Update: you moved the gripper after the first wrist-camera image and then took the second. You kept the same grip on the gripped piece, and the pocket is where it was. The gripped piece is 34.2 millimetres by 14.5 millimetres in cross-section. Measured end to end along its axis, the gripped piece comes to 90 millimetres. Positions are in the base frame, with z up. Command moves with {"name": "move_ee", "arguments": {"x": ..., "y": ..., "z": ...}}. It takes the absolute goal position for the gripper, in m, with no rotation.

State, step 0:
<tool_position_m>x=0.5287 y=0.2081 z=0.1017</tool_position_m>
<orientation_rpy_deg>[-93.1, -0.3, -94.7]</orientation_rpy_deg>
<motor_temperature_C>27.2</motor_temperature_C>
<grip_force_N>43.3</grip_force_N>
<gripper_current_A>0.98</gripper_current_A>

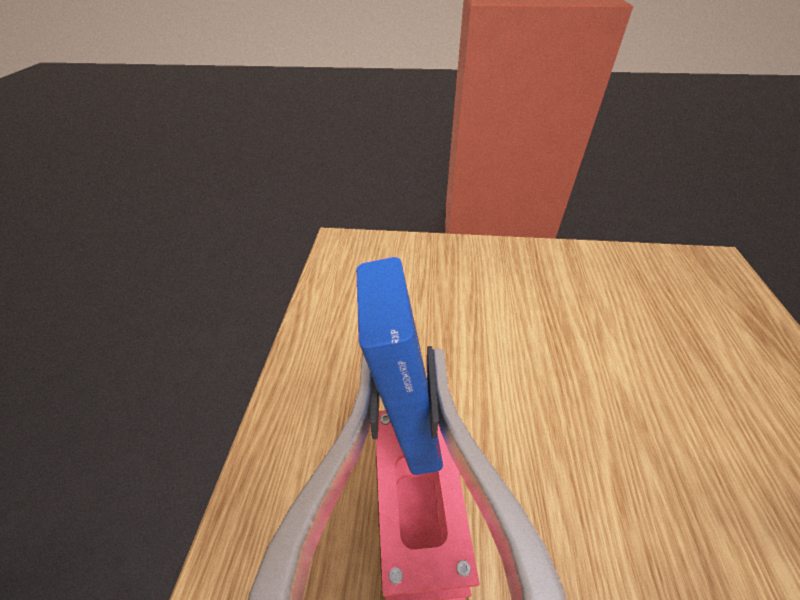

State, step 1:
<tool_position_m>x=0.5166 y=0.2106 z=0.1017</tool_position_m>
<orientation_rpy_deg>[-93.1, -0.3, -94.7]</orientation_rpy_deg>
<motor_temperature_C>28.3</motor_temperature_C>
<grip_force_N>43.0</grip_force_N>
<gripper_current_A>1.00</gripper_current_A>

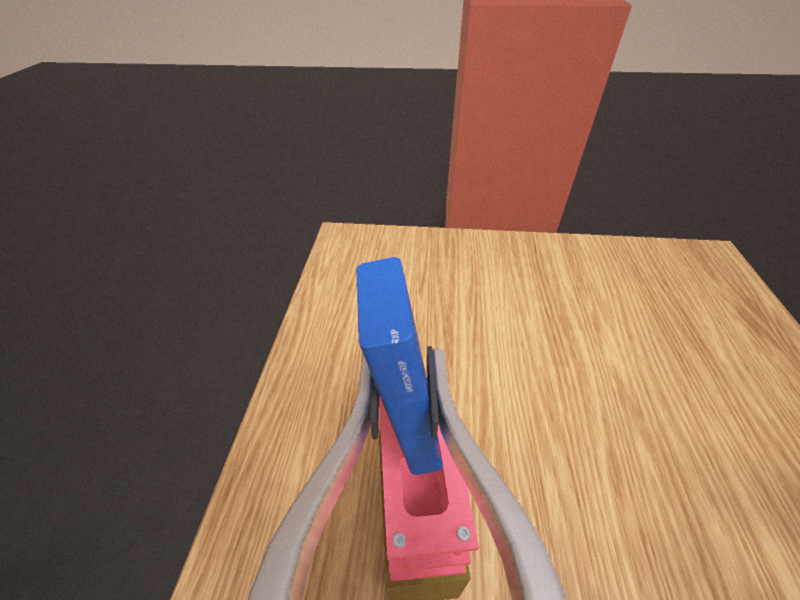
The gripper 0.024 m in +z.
{"name": "move_ee", "arguments": {"x": 0.5166, "y": 0.2106, "z": 0.1257}}
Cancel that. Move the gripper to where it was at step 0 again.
{"name": "move_ee", "arguments": {"x": 0.5287, "y": 0.2081, "z": 0.1017}}
